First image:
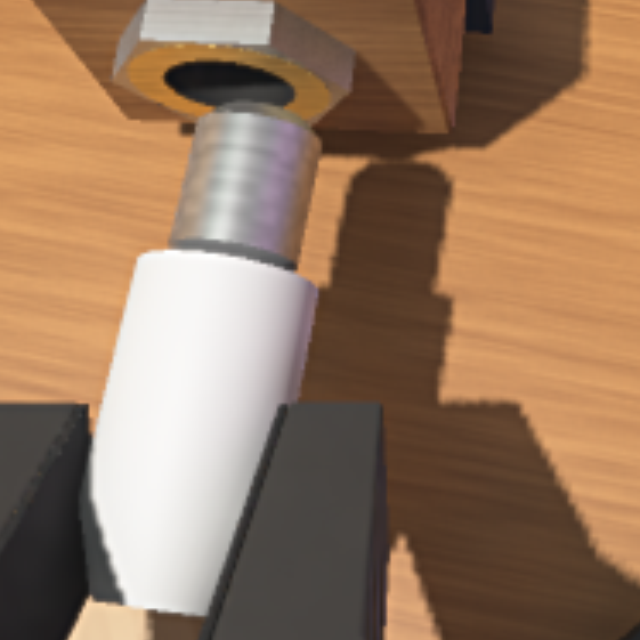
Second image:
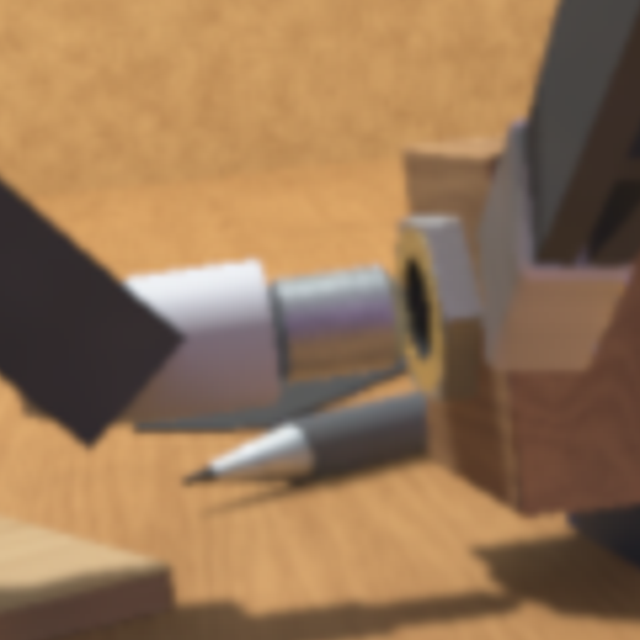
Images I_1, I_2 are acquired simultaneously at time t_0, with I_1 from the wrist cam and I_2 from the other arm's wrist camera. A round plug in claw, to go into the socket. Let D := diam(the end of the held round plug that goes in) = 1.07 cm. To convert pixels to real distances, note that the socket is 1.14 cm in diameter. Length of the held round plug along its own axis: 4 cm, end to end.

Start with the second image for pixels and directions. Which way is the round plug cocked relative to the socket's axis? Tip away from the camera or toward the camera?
Toward
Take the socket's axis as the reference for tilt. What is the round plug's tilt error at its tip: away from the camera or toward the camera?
The tip is off by 4.0° toward the camera.
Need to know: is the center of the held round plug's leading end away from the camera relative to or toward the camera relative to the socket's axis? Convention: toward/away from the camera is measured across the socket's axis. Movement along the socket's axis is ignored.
Toward
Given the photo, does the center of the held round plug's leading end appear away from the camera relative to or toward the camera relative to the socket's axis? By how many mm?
Toward, 3.4 mm
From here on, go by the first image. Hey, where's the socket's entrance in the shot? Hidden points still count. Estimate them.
(230, 86)
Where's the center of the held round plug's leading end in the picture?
(263, 117)
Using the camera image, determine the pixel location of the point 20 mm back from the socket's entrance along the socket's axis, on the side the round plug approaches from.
(192, 313)
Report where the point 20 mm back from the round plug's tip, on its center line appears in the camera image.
(213, 349)
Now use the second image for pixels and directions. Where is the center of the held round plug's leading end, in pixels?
(400, 314)
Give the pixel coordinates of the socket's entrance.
(418, 309)
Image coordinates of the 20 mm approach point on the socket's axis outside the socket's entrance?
(229, 332)
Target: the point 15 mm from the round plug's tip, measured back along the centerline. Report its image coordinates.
(255, 334)
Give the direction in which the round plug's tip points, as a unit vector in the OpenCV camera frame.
[0.99, -0.15, 0.05]
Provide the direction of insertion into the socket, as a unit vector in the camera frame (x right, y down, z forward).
[0.98, -0.14, 0.12]
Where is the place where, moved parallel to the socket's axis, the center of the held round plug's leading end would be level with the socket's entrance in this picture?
(426, 311)
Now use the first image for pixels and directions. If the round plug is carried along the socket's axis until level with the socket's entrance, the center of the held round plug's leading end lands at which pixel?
(268, 87)
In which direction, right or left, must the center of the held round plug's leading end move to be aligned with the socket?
Left
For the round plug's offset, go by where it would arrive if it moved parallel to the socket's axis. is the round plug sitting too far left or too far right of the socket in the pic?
too far right
